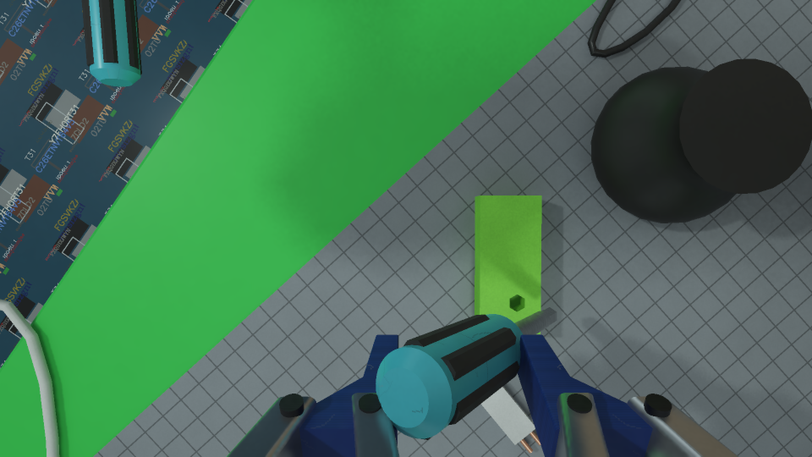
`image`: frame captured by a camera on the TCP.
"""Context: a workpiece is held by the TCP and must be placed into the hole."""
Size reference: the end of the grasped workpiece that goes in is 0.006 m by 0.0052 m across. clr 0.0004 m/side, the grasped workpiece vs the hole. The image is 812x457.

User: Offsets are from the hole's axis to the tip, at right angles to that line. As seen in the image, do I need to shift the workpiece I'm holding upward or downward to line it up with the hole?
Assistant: upward

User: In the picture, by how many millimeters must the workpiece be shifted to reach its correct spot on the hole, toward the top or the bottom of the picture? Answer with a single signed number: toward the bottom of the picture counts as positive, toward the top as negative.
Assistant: -2 mm

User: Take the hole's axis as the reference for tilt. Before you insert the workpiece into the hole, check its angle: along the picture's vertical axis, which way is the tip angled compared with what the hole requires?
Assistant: Down

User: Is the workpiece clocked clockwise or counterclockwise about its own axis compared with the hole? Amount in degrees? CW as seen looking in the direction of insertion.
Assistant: 0 degrees

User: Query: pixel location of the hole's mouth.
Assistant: (517, 303)

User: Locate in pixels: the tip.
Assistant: (549, 315)

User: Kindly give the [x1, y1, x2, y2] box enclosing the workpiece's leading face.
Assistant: [542, 307, 557, 323]

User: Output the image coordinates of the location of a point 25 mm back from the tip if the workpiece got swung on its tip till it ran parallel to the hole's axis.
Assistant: (575, 333)

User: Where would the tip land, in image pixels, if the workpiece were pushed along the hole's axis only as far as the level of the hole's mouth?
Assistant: (539, 308)

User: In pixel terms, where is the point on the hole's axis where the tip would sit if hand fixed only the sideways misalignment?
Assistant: (525, 309)
